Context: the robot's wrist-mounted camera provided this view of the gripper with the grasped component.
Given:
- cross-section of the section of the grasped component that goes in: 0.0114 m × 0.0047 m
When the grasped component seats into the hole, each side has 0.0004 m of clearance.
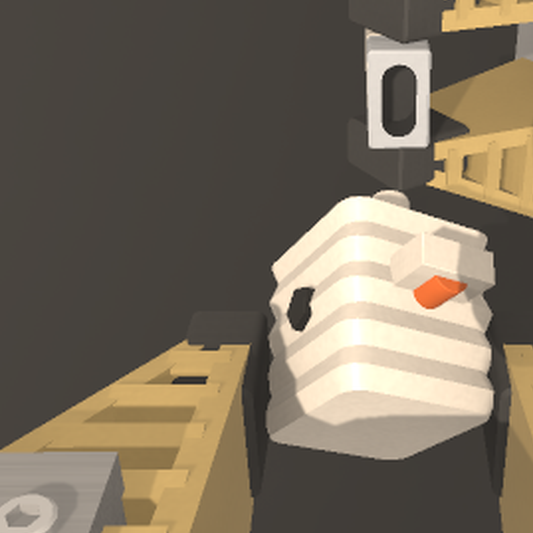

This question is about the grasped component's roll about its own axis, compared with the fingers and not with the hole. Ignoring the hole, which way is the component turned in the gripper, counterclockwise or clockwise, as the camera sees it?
It's turned clockwise in the gripper.

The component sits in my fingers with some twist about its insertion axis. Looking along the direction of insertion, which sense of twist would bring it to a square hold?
Counterclockwise

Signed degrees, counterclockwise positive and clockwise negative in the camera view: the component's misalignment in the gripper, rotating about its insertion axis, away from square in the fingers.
-31°

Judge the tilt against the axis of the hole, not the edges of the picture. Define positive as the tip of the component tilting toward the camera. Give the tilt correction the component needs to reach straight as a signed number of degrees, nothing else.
-30

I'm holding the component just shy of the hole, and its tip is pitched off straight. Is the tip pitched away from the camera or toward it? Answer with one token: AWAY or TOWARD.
TOWARD

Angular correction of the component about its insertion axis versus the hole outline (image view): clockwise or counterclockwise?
counterclockwise

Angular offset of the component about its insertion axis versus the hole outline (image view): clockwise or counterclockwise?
clockwise

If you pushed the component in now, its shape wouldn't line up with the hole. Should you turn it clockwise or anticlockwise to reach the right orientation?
Turn it anticlockwise.

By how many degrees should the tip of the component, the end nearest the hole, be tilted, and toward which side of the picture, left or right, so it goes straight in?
4° to the left

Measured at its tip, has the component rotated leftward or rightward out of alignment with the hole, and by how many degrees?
Rightward, 4°

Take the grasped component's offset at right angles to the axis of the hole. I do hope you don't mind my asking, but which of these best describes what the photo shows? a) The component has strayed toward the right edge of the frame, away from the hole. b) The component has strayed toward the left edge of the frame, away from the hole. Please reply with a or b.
b

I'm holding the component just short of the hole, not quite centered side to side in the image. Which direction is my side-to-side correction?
Rightward.

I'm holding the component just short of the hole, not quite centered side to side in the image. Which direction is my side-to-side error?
Leftward.

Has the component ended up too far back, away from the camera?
Yes

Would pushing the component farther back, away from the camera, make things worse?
Yes
